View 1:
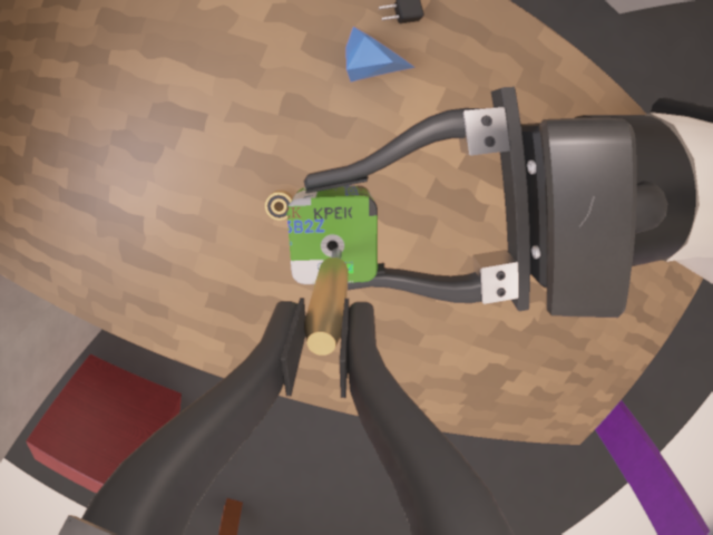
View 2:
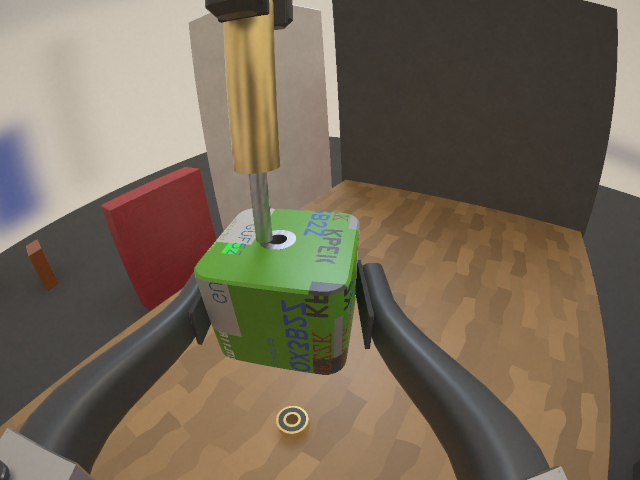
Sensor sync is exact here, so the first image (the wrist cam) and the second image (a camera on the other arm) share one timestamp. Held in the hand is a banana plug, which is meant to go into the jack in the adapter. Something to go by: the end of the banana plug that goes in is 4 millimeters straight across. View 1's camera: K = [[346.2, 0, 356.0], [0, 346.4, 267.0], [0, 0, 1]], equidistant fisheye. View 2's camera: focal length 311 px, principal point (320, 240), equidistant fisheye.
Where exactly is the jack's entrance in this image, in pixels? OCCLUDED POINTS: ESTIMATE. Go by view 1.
(332, 245)
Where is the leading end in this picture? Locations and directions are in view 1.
(337, 252)
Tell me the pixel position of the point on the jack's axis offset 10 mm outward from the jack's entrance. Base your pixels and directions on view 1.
(332, 254)
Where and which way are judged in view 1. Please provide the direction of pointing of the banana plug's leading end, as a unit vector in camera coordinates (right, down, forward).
[0.01, -0.39, 0.92]
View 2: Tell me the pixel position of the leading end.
(264, 241)
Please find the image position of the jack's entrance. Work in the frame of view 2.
(277, 239)
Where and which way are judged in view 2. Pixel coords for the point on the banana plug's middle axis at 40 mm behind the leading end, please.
(250, 64)
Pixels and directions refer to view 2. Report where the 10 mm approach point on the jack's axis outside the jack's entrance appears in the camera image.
(273, 201)
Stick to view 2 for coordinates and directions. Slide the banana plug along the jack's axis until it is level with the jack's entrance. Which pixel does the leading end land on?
(264, 242)
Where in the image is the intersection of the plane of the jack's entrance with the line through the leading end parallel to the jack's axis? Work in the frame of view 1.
(337, 252)
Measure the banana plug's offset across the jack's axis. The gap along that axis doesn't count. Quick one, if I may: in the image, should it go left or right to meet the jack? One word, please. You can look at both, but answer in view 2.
right
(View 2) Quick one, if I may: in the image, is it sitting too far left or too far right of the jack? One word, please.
left
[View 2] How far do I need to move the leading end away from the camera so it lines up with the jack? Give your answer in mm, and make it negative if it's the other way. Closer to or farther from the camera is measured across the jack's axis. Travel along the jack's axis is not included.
0.5
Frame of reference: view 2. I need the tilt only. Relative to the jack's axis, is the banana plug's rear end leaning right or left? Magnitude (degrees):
right, 1°
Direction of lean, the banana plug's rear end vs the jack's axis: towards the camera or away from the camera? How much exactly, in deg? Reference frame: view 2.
away, 4°
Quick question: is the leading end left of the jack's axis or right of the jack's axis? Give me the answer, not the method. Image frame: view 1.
right
